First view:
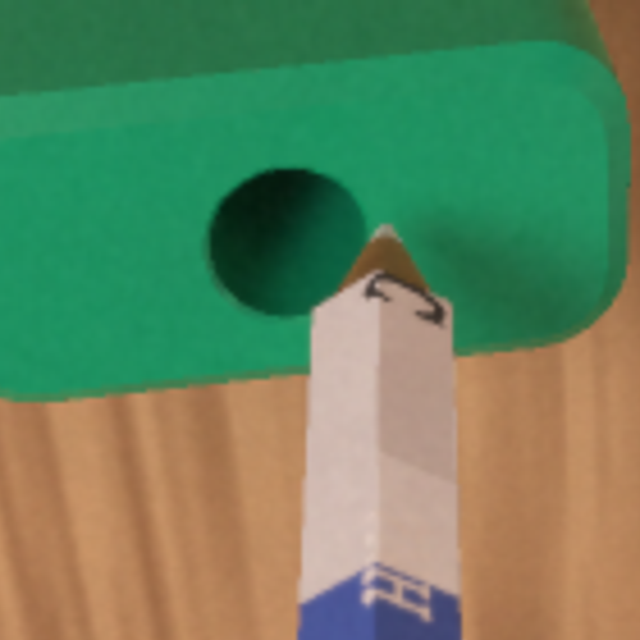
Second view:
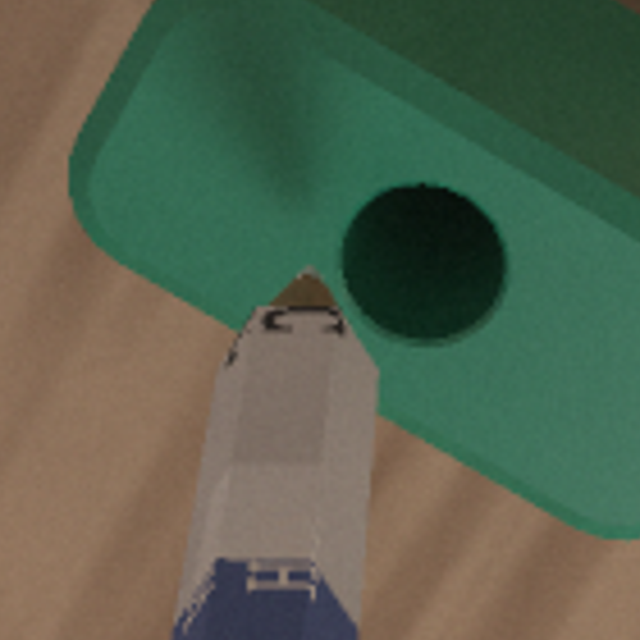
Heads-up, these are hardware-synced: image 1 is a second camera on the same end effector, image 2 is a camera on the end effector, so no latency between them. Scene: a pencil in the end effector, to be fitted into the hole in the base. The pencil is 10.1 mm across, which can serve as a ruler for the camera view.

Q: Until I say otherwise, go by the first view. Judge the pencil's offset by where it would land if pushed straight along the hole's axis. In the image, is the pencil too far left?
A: No
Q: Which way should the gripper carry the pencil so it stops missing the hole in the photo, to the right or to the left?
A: It should carry it to the left.
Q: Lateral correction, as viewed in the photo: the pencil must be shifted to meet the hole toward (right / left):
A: Left
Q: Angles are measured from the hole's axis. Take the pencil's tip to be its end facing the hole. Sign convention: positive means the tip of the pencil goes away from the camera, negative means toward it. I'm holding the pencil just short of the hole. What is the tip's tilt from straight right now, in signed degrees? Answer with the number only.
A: 2
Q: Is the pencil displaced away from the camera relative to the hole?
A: No
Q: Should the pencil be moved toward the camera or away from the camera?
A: away from the camera
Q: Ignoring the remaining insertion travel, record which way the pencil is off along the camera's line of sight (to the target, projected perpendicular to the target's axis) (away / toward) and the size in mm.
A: Toward, 2.1 mm
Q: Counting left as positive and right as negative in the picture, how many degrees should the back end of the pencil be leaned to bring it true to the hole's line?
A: -7°
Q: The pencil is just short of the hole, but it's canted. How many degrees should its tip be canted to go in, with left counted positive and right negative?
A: +7°
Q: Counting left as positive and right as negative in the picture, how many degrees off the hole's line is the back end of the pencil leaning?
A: 7°
